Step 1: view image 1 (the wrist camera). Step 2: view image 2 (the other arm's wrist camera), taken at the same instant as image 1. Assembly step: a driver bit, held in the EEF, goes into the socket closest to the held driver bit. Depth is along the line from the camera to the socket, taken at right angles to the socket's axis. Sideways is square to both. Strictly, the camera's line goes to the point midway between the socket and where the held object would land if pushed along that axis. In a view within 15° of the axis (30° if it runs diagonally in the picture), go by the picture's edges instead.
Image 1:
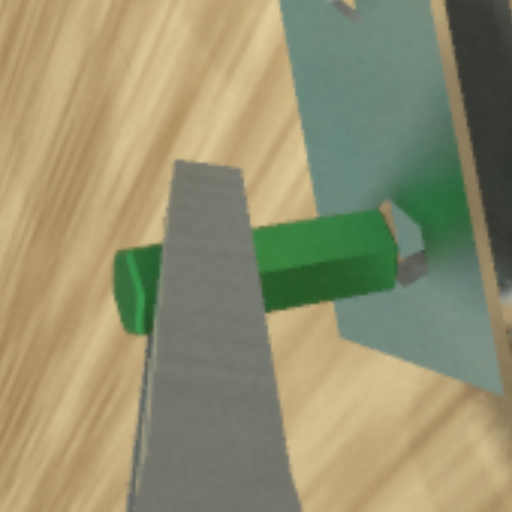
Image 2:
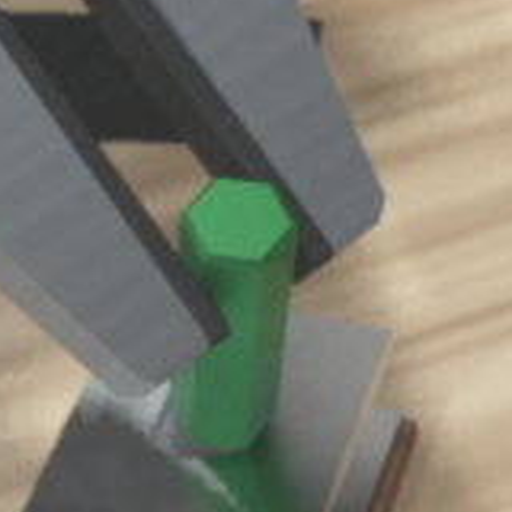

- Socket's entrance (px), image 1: (396, 242)
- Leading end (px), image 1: (380, 248)
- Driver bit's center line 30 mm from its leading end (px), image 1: (137, 290)
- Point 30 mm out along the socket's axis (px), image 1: (185, 334)
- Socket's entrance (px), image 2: (205, 417)
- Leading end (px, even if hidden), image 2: (222, 408)
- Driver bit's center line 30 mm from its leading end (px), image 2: (238, 228)
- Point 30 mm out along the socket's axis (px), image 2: (160, 190)
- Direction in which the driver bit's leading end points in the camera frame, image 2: [-0.03, 0.65, 0.76]
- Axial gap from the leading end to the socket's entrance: 1.1 mm
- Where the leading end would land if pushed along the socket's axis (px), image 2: (223, 416)
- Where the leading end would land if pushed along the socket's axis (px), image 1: (387, 244)
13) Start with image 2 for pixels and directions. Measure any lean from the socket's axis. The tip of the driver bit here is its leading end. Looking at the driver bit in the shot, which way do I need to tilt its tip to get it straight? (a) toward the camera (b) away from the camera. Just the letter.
a
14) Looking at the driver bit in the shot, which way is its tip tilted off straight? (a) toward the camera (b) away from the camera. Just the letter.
b
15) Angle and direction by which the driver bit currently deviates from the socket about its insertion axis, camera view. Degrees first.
17° clockwise
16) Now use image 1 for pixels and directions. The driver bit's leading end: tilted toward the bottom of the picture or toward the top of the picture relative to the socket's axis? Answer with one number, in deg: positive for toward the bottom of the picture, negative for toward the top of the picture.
11
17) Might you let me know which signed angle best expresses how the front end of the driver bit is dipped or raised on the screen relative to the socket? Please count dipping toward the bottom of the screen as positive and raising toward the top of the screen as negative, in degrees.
+11°
